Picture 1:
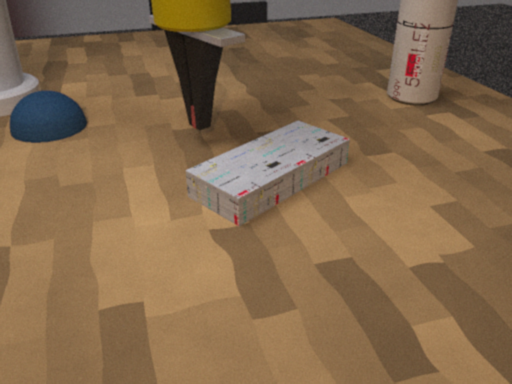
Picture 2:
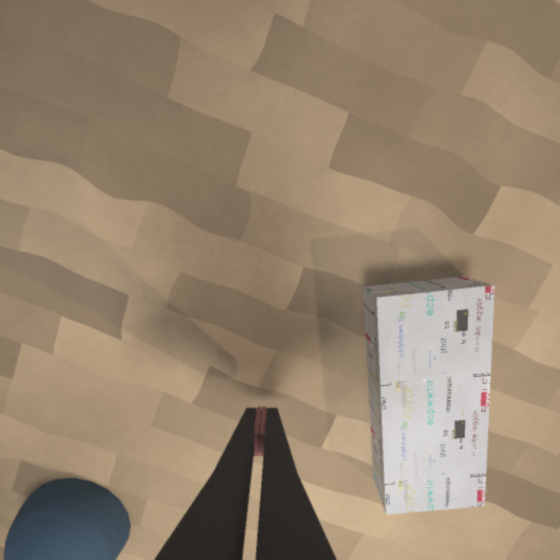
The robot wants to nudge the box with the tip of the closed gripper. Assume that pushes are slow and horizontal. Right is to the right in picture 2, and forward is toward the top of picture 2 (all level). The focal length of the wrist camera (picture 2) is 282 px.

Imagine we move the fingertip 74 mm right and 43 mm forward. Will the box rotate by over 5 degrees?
Yes

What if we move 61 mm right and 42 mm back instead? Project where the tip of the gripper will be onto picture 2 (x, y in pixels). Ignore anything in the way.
(373, 483)

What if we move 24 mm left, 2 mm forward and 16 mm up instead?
(209, 436)
